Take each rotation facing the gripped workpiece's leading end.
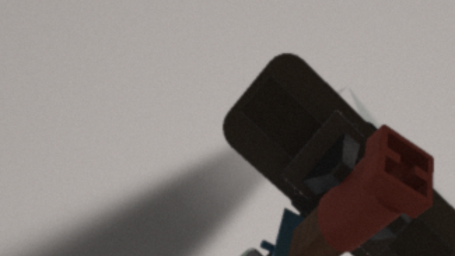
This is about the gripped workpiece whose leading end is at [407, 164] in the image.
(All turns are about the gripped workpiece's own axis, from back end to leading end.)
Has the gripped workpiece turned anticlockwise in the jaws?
yes
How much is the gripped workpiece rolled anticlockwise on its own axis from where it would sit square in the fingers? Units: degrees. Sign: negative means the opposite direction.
19
